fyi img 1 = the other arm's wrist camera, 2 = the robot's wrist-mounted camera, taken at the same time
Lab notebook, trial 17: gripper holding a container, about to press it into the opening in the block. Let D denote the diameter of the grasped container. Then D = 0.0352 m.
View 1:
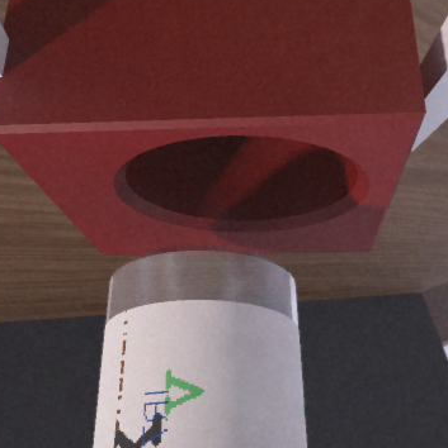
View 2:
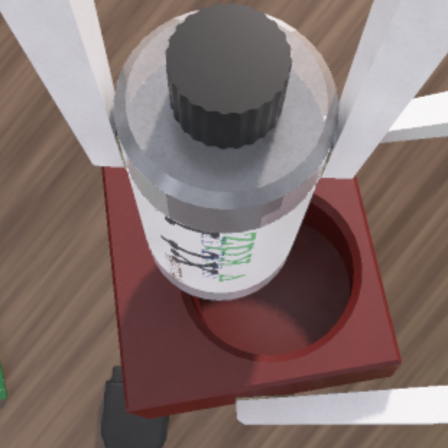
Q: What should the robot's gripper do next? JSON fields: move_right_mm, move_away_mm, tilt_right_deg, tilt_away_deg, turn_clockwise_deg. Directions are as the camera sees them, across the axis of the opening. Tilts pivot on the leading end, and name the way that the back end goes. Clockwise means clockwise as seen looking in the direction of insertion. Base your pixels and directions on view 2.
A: {"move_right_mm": 8.9, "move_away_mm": -9.2, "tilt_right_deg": -7, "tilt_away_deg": 3, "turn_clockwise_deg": 0}

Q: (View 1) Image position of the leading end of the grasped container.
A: (202, 278)

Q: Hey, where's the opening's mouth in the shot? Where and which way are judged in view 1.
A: (240, 192)

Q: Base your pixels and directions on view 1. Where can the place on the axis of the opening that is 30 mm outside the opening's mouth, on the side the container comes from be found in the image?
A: (240, 360)

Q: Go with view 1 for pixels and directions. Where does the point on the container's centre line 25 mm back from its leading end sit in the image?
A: (200, 417)

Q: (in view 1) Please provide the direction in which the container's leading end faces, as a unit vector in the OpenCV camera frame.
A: [0.00, -0.83, 0.55]

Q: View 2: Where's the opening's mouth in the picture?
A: (269, 268)

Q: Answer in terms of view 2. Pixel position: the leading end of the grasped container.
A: (219, 230)

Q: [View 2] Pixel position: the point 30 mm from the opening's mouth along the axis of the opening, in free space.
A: (261, 234)

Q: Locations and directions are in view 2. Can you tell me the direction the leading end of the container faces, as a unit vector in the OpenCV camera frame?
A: [-0.02, 0.36, 0.93]

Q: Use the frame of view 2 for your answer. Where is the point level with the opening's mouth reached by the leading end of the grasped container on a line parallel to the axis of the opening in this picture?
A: (226, 246)

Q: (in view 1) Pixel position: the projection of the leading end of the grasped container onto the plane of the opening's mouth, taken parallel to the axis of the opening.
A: (204, 211)
